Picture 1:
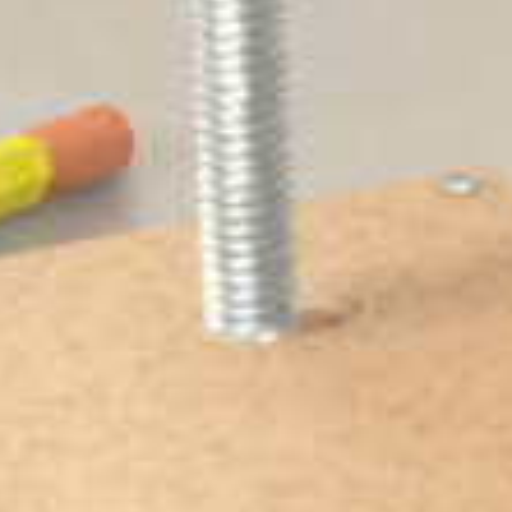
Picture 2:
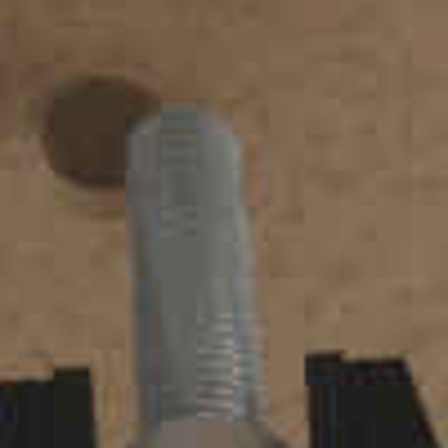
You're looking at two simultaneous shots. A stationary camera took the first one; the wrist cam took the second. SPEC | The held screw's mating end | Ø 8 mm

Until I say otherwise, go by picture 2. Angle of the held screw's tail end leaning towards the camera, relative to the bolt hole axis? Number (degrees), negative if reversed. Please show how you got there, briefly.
If it were straight, the held screw would be seen about 29° from end-on
It's seen about 28° from end-on
Its tail end leans 29 - 28 = 1° closer to the camera, so its tip points farther from the camera
=> 1

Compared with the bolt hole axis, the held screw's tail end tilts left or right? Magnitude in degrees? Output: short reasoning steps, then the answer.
Tip at (181, 151)
30 mm back along its center line: (198, 377)
If it were straight, that would be at (171, 386)
The difference has a component of 26.1 px right
At about 16.25 px/mm, that's 26.1 / 16.25 = 1.6 mm
Its tail end leans asin(1.6 / 30) = 3° that way, so its tip points left
=> 3 deg right
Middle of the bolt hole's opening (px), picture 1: (294, 308)
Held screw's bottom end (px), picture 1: (252, 325)
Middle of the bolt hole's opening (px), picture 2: (97, 149)
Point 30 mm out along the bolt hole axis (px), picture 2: (76, 382)
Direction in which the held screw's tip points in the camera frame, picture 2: [0.04, -0.38, 0.92]
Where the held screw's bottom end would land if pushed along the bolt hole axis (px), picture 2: (182, 149)
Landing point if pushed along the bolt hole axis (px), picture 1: (252, 330)
